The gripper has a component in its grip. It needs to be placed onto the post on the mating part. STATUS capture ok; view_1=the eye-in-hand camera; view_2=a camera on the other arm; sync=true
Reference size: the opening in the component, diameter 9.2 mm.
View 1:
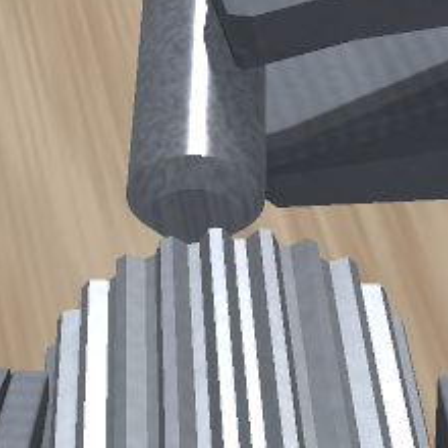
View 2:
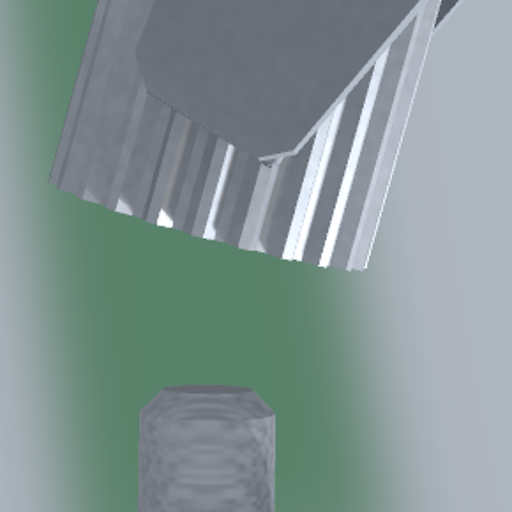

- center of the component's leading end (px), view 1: [227, 371]
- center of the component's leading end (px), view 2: [206, 223]
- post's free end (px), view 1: [194, 217]
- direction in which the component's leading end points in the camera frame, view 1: [-0.05, -0.47, 0.88]
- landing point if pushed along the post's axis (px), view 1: [231, 217]

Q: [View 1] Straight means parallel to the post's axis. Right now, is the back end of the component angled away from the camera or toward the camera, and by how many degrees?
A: Toward the camera, 15 degrees
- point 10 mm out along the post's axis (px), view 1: [188, 358]
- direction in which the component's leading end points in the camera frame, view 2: [-0.27, 0.96, 0.03]

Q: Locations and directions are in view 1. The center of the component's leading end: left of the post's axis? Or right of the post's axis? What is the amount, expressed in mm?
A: 2 mm right

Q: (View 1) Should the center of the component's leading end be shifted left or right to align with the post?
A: left
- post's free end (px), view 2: [207, 389]
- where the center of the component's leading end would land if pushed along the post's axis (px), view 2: [204, 393]

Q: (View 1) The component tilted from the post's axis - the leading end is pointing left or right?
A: left

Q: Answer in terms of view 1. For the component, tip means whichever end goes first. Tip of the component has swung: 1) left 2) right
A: 1
